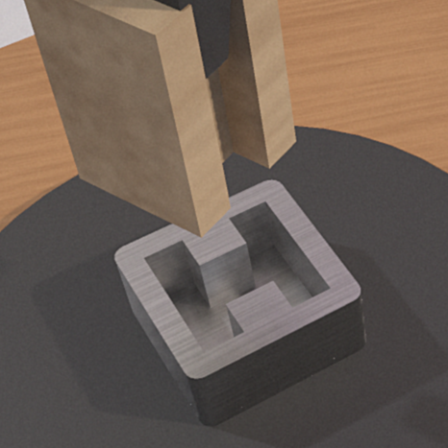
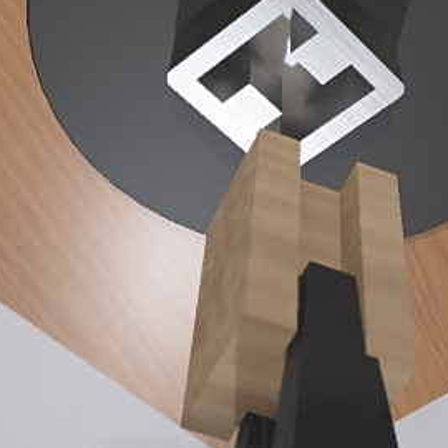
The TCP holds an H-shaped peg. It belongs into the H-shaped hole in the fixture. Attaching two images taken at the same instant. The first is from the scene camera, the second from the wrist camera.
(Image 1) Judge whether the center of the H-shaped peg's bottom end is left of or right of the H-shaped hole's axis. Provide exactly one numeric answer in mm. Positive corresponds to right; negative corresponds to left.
-3.3
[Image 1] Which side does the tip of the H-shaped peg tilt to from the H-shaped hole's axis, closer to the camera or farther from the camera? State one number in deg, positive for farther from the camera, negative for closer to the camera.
-1.4
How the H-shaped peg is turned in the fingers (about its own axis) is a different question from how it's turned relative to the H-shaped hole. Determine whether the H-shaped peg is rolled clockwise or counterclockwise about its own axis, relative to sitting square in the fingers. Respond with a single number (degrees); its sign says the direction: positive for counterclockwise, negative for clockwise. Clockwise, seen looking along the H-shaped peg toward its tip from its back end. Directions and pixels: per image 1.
0.0
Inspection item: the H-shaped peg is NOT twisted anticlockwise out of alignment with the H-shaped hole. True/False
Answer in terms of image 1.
False
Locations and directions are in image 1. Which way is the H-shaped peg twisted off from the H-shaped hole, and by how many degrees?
Counterclockwise, 25.7°
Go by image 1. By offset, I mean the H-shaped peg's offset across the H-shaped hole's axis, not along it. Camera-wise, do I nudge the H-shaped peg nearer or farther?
farther
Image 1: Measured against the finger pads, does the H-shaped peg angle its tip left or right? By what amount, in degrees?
0.0 degrees
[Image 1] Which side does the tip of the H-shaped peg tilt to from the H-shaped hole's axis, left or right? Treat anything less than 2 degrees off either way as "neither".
neither
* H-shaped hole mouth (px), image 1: (236, 273)
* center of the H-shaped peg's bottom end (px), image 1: (189, 159)
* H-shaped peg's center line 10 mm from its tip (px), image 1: (179, 114)
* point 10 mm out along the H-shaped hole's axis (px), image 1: (228, 237)
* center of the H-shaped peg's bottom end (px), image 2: (299, 204)
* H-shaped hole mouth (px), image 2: (286, 84)
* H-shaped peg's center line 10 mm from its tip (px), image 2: (298, 245)
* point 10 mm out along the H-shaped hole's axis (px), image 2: (286, 114)
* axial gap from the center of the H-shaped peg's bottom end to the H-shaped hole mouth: 32.1 mm
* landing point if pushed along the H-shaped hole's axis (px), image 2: (297, 94)
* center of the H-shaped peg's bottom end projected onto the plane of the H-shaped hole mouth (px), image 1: (219, 280)
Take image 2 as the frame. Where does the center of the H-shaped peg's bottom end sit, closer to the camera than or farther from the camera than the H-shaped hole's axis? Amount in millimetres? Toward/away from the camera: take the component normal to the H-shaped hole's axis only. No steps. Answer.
2.6 mm farther
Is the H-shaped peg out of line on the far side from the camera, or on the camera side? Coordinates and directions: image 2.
On the far side from the camera, 2.6 mm.
